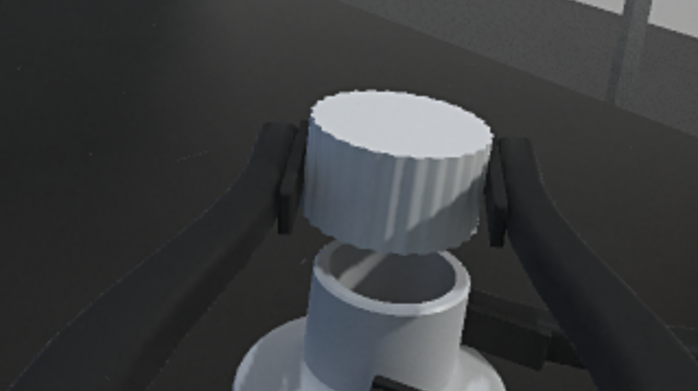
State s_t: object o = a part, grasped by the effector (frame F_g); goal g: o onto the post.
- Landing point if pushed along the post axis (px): (383, 248)
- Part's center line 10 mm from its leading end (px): (396, 160)

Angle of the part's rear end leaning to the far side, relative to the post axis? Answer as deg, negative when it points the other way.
0

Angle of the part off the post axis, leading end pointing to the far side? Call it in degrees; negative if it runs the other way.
0
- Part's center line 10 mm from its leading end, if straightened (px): (396, 160)
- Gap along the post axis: 8 mm
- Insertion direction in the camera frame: [-0.14, 0.96, 0.23]

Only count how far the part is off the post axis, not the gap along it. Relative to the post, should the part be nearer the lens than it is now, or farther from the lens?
Nearer

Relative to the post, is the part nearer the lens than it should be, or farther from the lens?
Farther
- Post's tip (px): (392, 268)
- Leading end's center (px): (389, 210)

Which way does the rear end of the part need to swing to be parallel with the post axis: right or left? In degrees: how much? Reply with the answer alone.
0°
